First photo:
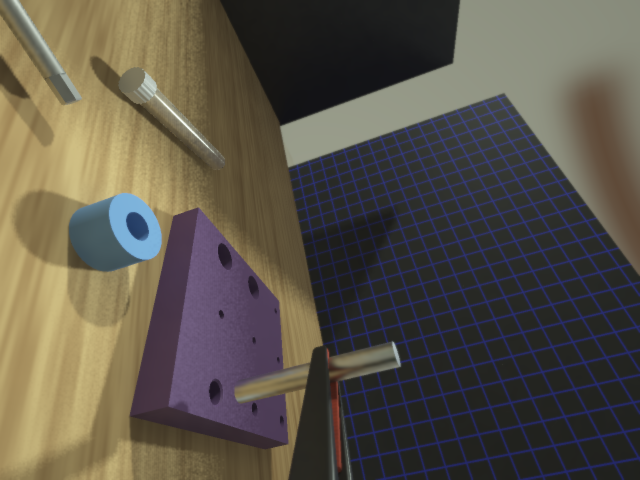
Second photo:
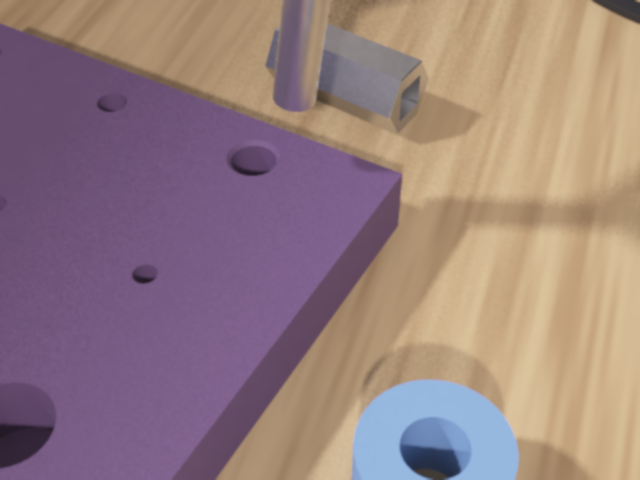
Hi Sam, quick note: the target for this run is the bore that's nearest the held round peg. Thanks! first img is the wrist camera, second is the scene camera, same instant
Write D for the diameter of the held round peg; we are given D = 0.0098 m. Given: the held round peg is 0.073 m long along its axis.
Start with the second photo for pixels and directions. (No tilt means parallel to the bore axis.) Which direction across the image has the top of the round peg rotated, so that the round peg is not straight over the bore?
Right
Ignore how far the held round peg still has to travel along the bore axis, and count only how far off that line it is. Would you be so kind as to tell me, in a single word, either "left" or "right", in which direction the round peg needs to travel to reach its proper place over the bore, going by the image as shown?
left
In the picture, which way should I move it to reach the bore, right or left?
left
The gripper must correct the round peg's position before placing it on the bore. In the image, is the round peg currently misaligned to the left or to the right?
To the right
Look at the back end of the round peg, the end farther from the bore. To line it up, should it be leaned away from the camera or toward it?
Away
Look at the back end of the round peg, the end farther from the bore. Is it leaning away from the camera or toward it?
Toward it
